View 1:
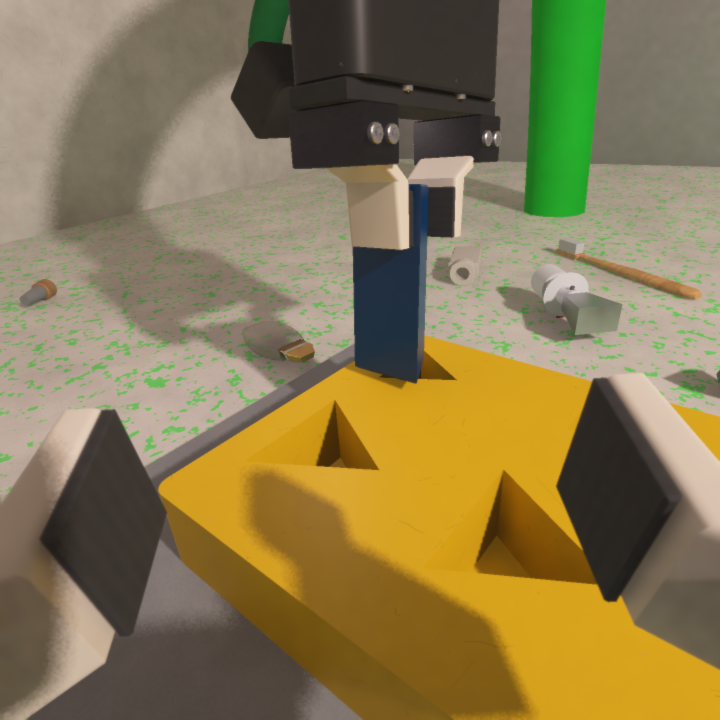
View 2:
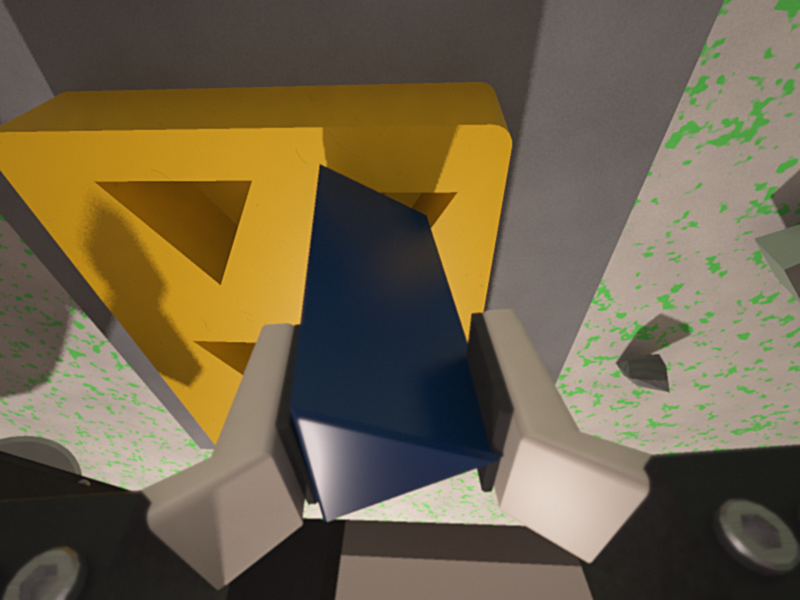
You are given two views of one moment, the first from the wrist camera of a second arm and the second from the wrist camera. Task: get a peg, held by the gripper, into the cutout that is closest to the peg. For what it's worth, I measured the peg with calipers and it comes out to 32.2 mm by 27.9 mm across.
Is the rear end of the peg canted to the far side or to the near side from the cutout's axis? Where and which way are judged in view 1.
far side
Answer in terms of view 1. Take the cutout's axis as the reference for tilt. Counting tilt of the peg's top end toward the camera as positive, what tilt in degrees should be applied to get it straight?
10°
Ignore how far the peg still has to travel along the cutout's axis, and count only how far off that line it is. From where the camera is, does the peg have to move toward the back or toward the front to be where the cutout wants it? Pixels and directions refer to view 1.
back
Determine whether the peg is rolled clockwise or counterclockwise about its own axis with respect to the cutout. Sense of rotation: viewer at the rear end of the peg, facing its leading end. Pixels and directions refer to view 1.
clockwise
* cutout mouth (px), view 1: [418, 367]
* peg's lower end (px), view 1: [398, 370]
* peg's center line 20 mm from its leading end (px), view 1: [398, 323]
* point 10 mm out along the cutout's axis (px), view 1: [418, 347]
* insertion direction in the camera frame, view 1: [0.06, 0.88, 0.48]
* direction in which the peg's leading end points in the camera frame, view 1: [0.01, 0.95, 0.32]
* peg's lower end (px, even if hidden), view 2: [360, 217]
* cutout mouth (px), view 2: [398, 221]
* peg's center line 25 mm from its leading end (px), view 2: [363, 270]
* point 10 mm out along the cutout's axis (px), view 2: [396, 242]
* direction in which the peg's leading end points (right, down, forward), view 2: [-0.09, -0.64, 0.76]
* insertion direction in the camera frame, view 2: [0.06, -0.70, 0.71]
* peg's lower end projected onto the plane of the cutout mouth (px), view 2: [361, 211]
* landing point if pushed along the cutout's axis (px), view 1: [398, 375]
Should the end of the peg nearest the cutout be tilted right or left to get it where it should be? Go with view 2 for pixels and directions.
right
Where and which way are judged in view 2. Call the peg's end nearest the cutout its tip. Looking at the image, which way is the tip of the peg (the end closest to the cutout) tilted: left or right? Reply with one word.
left
